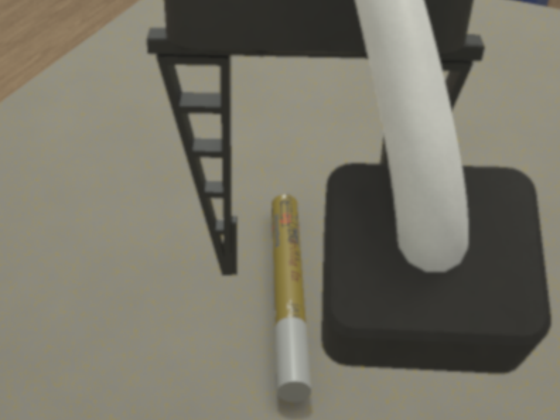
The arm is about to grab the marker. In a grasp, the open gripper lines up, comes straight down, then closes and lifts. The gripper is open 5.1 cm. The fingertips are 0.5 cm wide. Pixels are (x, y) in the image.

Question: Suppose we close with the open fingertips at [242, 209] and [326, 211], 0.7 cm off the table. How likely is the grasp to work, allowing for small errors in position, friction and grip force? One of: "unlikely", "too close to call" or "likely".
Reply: likely
